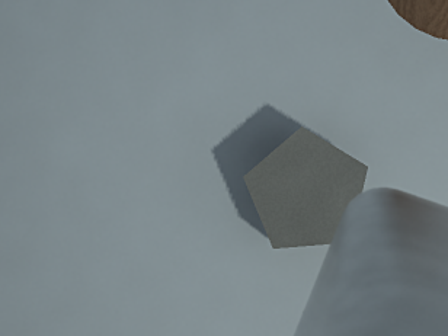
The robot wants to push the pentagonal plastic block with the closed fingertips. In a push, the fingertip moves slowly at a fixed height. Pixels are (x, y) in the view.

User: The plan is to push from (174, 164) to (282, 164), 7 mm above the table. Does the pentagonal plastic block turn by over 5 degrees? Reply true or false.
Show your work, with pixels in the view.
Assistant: In the view, it goes mostly right.
The center of mass is at (304, 190).
The push's line passes above the center of mass.
Pushing right, above the center of mass, turns it clockwise.
Answer: true
